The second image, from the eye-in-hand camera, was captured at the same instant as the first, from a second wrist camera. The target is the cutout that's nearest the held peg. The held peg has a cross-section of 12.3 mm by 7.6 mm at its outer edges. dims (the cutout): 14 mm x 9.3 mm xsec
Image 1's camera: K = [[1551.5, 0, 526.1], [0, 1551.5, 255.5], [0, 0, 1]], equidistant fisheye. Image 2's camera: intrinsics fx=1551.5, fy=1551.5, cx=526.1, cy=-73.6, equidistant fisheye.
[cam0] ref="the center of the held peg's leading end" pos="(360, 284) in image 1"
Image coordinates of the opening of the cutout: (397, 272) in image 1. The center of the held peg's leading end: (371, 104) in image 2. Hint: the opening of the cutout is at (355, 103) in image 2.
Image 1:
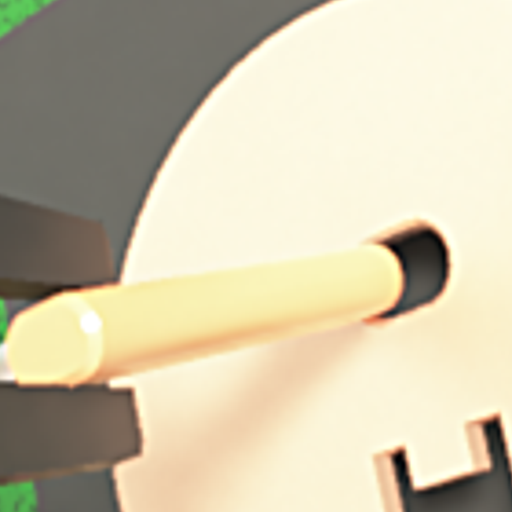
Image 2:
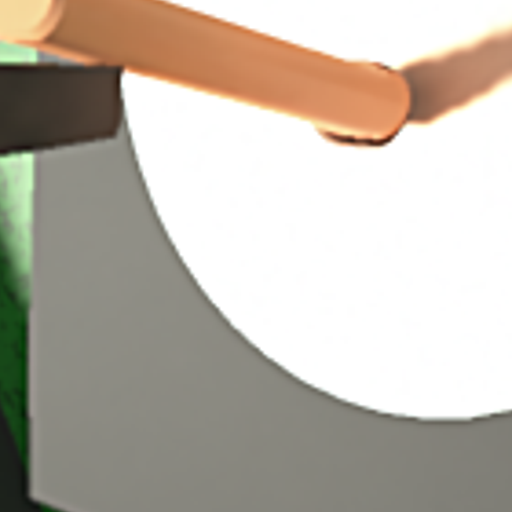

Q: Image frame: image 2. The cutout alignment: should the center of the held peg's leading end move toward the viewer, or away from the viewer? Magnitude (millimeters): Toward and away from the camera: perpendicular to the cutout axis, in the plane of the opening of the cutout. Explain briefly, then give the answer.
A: Image 2: leading end at (371, 104), cutout at (355, 103)
Image 1: leading end at (360, 284), cutout at (397, 272)
Let g be the gap along the axis, d the offset away from image 2's camera, and s the offset downward in image 2
s ≈ 0.1 mm
In image 2 it looks -1.8 mm out along the axis: 0.64 g + 0.77 d = -1.8
In image 1 it looks 4.0 mm out along the axis: 0.63 g - 0.69 d + 0.37 s = 4.0
Solving: g = 2.0 mm, d = -4.0 mm
So: 4.0 mm away
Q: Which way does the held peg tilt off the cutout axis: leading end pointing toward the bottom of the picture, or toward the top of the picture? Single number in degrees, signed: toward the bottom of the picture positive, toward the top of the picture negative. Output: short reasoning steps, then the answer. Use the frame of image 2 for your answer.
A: Leading end at (371, 104)
30 mm back along its center line: (173, 45)
If it were straight, that would be at (175, 107)
The difference has a component of 62.2 px toward the top of the picture
At about 10.33 px/mm, that's 62.2 / 10.33 = 6.0 mm
Its rear end leans asin(6.0 / 30) = 12° that way, so its leading end points toward the bottom of the picture
So: 12
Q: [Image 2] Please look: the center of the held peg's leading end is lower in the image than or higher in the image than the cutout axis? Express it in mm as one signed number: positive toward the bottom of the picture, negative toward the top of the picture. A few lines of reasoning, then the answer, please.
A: Leading end at (371, 104), cutout at (355, 103)
Gap along the axis ≈ 2.0 mm
Pushed straight in, it lands at (382, 104)
Its miss has a component of 1.1 px toward the bottom of the picture
Scale that way ≈ 8.84 px/mm
Offset = 1.1 / 8.84 = 0.1 mm
So: 0.1
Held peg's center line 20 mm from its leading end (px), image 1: (251, 306)
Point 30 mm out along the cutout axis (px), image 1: (206, 250)
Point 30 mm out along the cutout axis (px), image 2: (162, 106)
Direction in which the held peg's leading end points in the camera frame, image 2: [0.57, 0.28, 0.78]
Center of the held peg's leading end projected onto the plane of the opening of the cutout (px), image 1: (371, 285)
